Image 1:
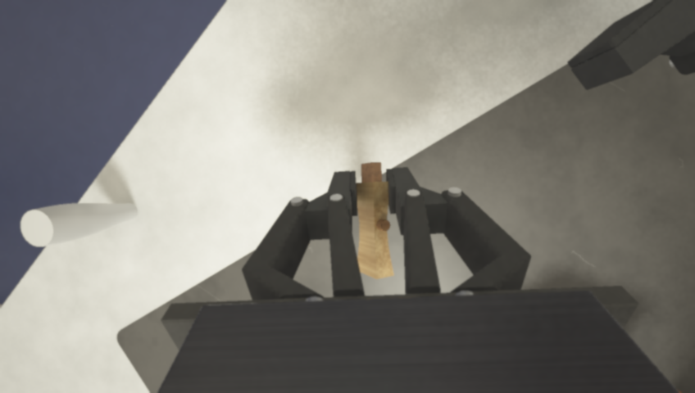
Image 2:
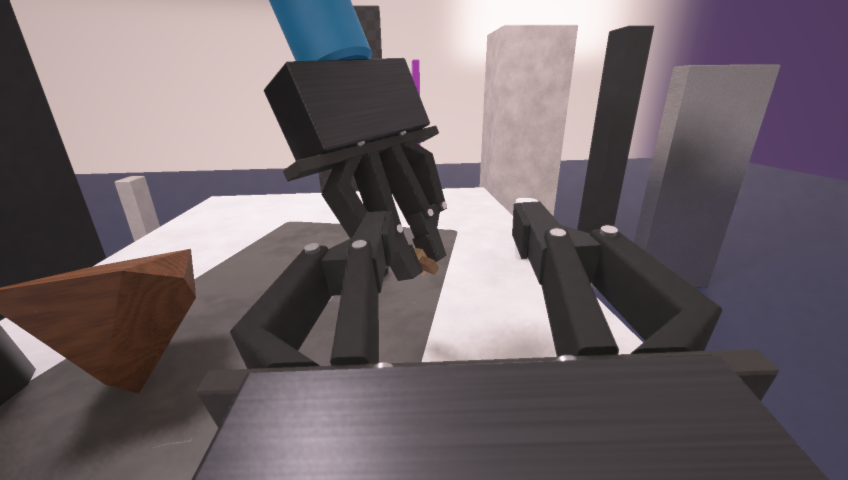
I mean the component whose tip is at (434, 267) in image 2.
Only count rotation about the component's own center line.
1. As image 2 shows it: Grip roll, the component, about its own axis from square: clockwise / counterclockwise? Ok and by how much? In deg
Counterclockwise, 32°
